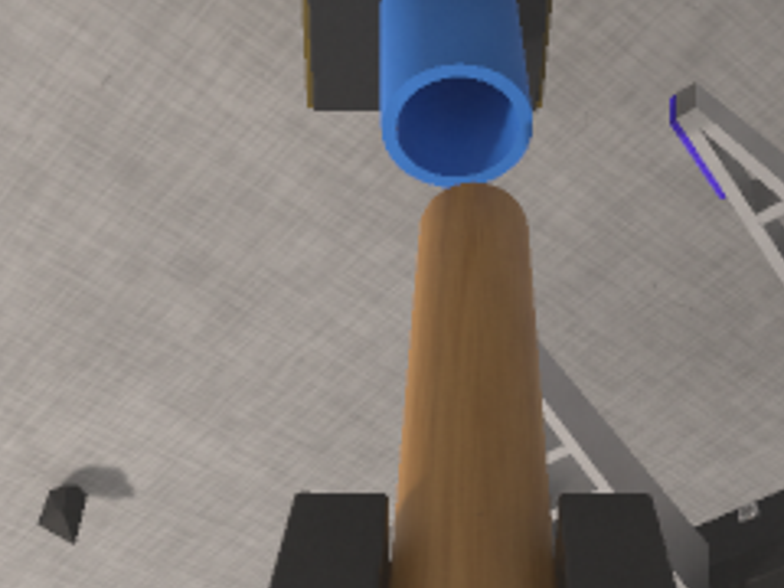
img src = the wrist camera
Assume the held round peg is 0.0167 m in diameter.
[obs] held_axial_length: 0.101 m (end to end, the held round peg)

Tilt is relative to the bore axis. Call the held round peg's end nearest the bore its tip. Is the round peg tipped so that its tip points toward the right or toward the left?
Its tip points toward the right.

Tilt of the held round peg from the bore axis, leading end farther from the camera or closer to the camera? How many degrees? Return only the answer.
15 degrees farther

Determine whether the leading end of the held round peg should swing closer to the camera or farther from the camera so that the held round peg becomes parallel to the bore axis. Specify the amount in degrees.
15 degrees closer

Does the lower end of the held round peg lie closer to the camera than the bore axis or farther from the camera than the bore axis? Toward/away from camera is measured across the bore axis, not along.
Farther

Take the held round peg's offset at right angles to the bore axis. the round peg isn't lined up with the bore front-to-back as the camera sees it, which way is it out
back, away from the camera

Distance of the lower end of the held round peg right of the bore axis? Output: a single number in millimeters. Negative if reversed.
+1.3

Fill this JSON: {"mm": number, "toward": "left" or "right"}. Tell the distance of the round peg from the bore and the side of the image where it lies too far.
{"mm": 1.3, "toward": "right"}

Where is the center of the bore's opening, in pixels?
(457, 128)

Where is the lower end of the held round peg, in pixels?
(474, 232)

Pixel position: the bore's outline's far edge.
(461, 176)

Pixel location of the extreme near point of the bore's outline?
(453, 77)

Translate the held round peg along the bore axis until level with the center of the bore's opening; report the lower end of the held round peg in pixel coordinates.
(470, 181)

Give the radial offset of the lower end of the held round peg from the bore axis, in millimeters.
10.6
